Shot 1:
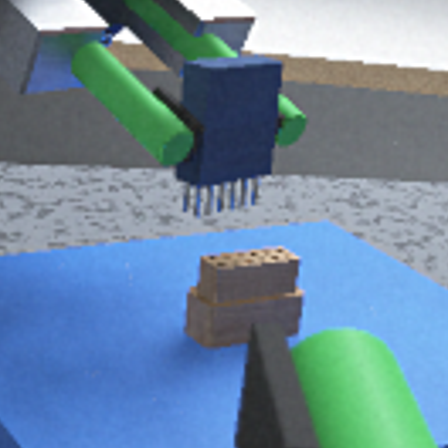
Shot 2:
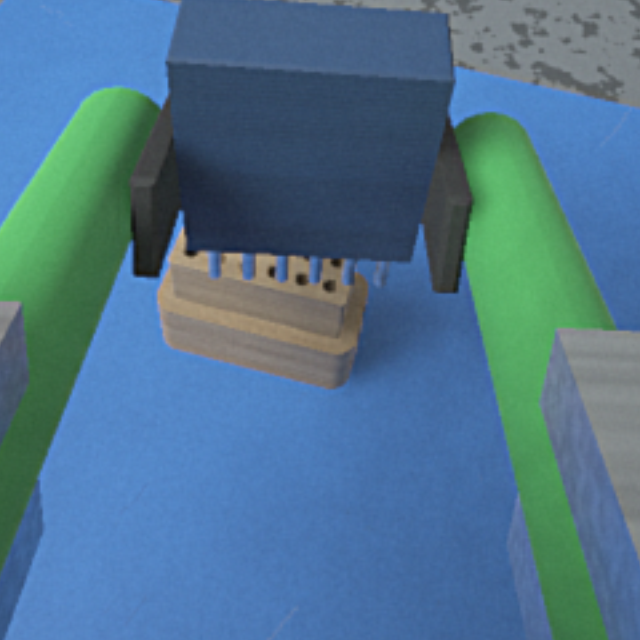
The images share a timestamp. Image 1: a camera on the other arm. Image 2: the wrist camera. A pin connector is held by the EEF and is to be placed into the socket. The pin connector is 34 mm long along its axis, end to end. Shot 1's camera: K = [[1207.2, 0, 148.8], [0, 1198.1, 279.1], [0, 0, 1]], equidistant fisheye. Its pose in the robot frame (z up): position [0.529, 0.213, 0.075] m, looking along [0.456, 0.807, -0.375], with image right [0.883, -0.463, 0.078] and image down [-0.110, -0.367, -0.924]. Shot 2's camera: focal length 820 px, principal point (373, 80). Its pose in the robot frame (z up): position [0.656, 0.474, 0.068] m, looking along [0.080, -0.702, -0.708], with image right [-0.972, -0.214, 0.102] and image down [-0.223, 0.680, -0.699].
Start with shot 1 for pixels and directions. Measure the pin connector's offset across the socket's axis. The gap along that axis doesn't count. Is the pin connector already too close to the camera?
No
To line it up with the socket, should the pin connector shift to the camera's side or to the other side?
the camera's side
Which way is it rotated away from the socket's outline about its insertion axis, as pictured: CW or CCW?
CCW
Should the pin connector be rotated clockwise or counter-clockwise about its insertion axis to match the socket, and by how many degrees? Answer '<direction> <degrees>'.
clockwise 13
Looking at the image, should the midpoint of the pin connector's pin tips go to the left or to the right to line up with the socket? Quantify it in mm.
8.0 mm right
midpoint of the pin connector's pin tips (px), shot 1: (220, 208)
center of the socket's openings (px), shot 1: (250, 257)
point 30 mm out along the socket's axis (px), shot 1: (265, 128)
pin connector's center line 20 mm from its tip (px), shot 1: (228, 121)
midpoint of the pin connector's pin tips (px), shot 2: (299, 263)
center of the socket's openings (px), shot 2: (265, 255)
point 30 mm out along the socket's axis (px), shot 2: (267, 85)
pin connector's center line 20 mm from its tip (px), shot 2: (307, 144)
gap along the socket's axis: 10.2 mm
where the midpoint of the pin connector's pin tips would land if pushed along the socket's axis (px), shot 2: (296, 310)
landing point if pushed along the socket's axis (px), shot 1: (215, 250)
